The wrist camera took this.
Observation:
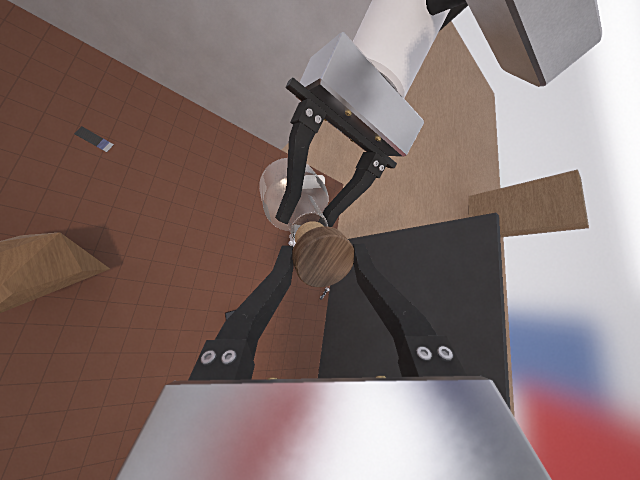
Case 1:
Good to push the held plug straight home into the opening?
No. Tilt the held plug's tail end 3 deg to the left and 7 deg away from the viewer, pivoting on its leading end. Move the held plug 1.6 mm to the right. Then push it straight in.
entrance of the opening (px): (309, 229)
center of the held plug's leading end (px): (311, 236)
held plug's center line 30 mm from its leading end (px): (322, 255)
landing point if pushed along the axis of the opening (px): (307, 230)
